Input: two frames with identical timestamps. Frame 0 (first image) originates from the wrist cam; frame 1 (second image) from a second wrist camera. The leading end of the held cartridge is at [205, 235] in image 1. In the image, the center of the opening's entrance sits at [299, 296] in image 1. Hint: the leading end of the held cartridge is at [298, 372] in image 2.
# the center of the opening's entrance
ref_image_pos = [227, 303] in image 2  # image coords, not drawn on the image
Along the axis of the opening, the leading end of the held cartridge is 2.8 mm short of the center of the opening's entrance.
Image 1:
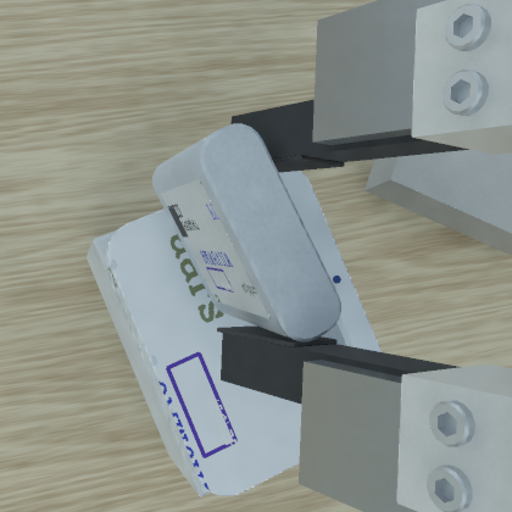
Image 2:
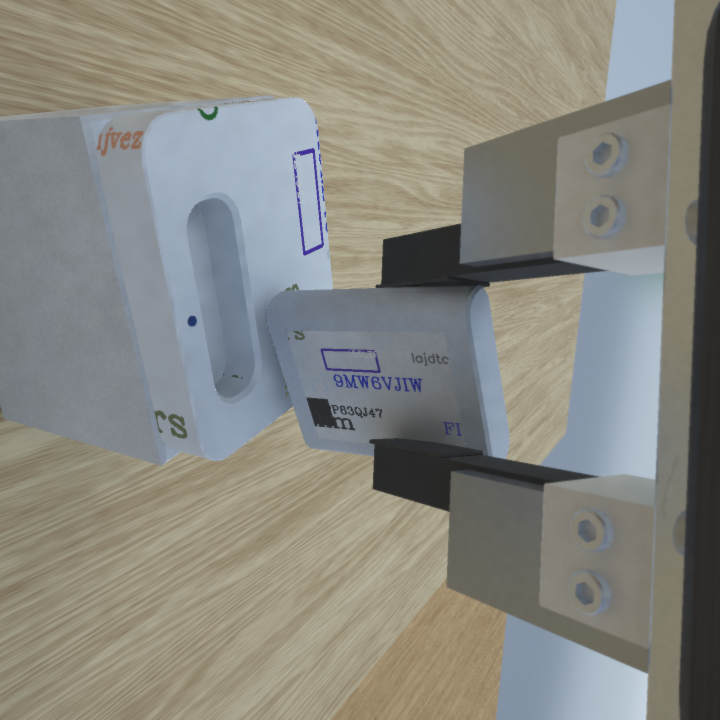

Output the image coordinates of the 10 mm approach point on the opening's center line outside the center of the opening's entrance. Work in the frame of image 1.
[314, 294]
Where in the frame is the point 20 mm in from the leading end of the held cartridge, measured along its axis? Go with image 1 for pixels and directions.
[229, 235]
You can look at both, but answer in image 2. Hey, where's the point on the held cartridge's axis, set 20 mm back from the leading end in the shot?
[374, 376]
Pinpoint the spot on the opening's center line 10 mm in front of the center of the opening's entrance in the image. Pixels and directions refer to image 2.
[268, 308]
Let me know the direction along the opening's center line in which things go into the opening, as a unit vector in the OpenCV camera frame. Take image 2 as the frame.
[-0.87, -0.14, 0.47]
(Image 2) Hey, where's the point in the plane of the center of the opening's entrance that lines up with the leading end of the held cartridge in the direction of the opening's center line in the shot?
[288, 370]
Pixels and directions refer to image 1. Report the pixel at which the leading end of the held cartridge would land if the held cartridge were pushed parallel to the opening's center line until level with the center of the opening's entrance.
[202, 237]
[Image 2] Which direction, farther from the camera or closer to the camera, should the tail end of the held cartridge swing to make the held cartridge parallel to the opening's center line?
farther
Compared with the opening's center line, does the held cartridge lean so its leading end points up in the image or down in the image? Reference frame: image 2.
down
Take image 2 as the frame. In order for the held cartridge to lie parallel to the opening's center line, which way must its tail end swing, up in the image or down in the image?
down
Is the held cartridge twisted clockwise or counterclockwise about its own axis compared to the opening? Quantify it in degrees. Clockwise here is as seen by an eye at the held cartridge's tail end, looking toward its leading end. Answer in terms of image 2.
6.0° counterclockwise
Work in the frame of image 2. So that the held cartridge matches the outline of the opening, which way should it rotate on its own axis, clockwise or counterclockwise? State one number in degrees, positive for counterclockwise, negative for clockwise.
-6.0
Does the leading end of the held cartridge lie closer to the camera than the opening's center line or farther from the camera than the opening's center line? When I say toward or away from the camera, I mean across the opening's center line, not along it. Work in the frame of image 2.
farther
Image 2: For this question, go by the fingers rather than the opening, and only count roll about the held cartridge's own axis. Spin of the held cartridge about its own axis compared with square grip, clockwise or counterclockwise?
counterclockwise
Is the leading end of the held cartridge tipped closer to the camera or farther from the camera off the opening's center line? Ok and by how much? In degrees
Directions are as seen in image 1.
1.2° closer
